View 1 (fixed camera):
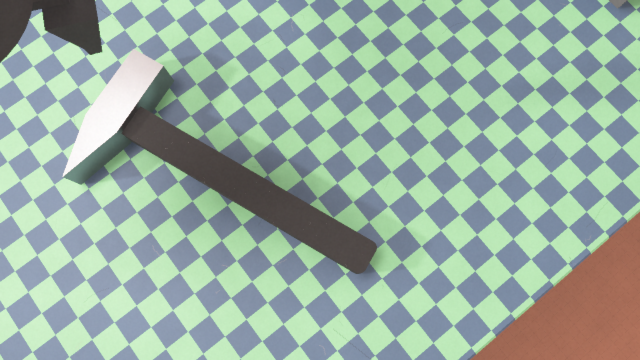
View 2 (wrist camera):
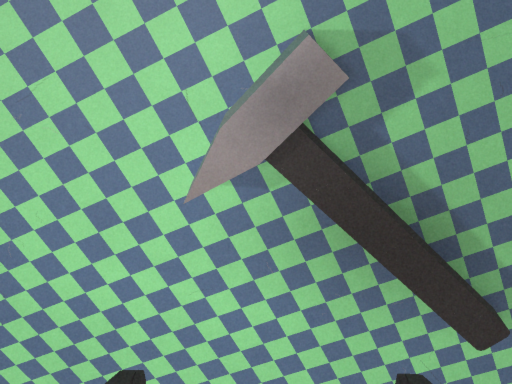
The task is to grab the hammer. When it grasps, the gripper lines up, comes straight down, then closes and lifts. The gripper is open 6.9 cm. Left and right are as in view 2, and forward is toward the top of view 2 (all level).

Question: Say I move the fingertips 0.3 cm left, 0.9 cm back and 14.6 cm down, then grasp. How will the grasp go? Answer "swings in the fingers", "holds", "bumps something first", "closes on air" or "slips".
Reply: bumps something first

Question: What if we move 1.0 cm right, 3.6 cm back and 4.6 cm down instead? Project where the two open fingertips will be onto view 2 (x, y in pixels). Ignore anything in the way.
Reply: [209, 343] and [375, 345]
